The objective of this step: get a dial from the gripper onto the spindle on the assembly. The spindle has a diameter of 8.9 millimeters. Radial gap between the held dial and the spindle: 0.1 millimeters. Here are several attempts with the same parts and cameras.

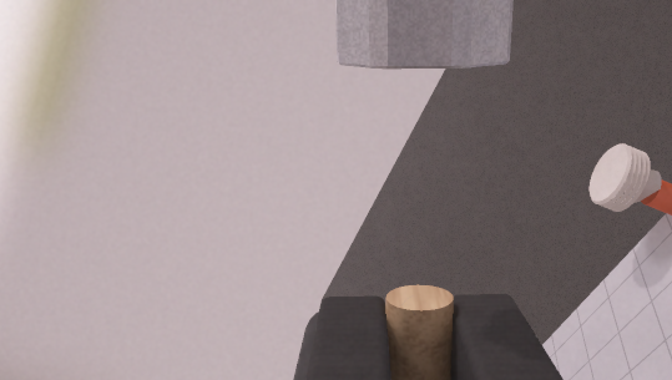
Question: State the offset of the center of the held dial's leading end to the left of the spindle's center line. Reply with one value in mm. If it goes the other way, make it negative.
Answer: 0.0

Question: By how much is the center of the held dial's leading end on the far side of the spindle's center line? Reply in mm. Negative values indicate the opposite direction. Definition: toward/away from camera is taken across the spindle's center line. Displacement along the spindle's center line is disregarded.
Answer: 0.0

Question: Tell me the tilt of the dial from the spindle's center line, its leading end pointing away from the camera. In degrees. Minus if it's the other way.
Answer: 0

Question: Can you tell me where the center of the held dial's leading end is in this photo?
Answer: [422, 63]

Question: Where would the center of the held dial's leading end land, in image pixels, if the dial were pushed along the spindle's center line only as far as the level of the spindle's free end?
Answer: [419, 297]

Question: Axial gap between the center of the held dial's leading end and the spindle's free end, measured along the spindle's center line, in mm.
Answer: 29.3 mm

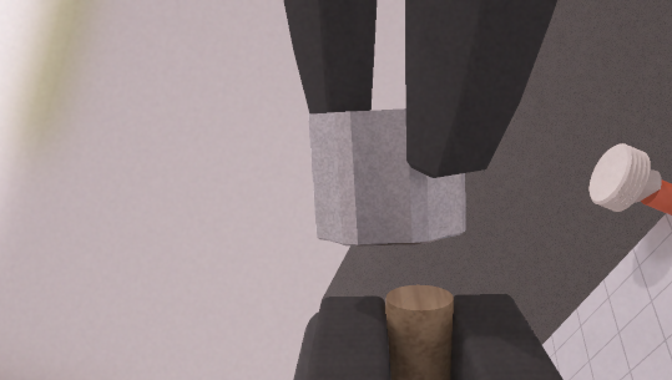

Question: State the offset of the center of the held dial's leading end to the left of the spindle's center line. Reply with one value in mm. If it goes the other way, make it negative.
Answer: +3.8

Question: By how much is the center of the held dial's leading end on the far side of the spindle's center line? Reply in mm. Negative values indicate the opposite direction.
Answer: +3.5

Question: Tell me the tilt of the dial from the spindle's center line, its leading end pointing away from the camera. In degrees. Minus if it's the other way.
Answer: -8

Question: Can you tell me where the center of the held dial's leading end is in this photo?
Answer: [391, 233]

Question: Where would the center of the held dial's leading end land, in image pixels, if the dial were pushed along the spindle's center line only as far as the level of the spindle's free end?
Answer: [391, 287]

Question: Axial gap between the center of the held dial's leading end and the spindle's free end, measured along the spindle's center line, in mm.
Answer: 7.7 mm

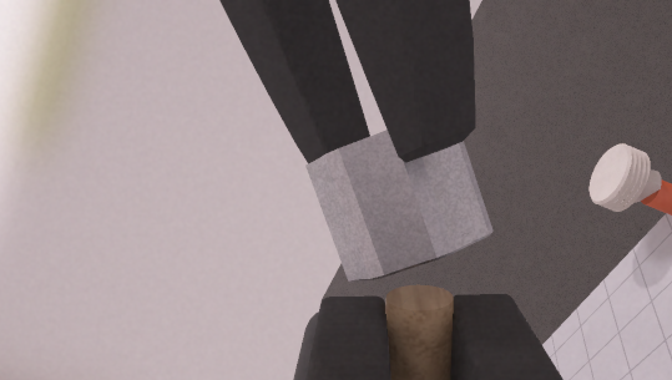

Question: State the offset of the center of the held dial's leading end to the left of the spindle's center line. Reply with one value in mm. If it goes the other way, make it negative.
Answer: -0.1

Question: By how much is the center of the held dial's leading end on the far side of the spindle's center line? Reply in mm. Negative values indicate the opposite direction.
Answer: 0.0

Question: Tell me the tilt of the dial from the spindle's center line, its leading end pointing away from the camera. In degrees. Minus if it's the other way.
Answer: -12

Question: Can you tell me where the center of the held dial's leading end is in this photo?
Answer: [420, 256]

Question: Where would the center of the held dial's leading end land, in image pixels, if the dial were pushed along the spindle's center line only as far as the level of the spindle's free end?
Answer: [420, 297]

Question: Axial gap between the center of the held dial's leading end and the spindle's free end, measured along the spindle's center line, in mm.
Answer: 5.7 mm

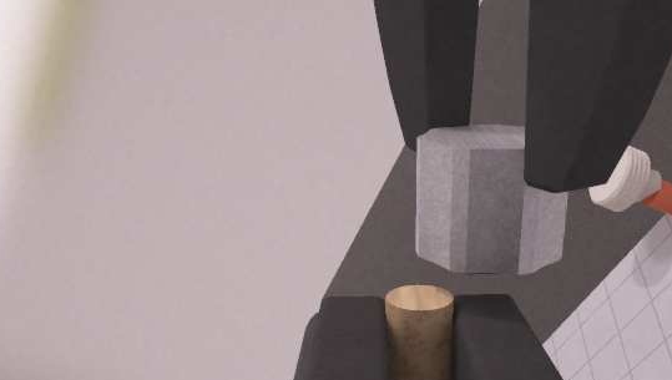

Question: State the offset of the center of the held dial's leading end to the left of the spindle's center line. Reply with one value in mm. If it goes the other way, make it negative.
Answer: -8.9

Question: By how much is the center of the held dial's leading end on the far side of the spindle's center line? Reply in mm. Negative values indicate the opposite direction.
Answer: +6.7

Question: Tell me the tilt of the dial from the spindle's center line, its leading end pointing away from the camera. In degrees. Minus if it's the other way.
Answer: 0

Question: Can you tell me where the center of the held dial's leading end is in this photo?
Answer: [487, 252]

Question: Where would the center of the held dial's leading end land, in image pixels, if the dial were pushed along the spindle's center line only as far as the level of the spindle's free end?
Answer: [486, 281]

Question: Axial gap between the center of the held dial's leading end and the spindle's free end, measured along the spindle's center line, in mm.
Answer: 4.3 mm

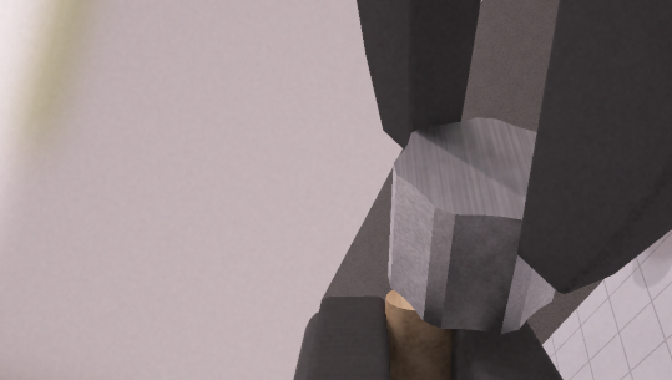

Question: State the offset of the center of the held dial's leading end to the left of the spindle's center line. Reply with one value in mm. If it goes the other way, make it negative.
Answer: -6.3

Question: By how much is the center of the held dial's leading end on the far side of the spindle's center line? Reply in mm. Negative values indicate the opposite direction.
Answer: -6.4

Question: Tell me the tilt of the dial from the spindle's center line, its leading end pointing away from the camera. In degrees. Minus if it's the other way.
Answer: +20

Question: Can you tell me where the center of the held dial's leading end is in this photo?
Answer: [470, 277]

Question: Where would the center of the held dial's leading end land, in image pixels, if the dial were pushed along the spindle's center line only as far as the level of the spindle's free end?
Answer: [468, 318]

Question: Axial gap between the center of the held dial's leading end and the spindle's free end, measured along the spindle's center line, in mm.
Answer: 5.3 mm
